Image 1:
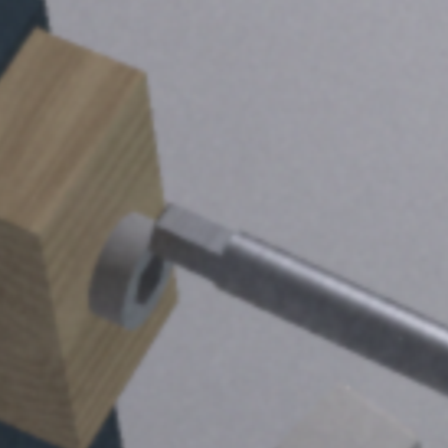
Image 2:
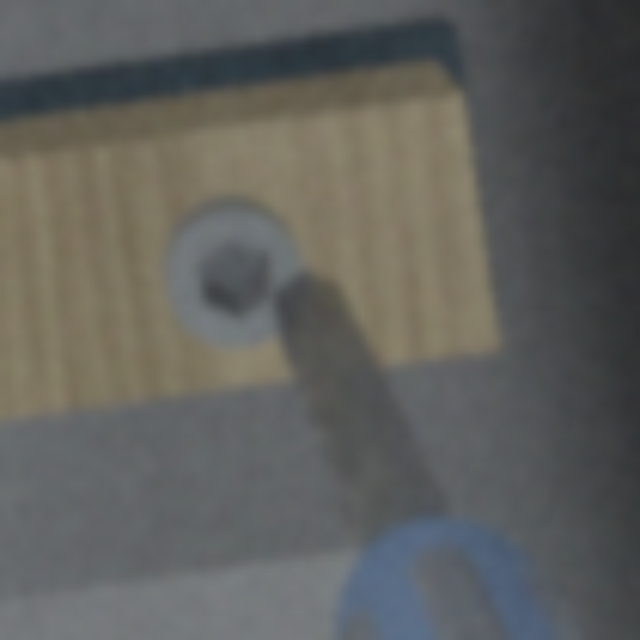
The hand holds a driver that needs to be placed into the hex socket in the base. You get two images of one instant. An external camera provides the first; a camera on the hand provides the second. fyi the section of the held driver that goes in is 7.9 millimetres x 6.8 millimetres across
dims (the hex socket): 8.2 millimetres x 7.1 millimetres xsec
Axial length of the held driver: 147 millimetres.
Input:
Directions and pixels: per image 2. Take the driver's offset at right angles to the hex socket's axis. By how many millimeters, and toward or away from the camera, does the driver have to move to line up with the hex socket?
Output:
5 mm toward the camera.

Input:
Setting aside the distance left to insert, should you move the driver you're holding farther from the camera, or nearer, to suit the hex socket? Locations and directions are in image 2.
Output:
Nearer

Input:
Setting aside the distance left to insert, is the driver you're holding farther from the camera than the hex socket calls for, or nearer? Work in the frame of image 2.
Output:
Farther

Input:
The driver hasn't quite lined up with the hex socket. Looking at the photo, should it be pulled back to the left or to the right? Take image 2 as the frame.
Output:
It should be pulled back to the left.

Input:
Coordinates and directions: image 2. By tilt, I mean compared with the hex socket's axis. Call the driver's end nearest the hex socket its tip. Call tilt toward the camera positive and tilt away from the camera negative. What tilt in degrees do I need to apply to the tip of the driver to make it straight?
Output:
+2.3°

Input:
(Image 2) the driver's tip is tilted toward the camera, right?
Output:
no
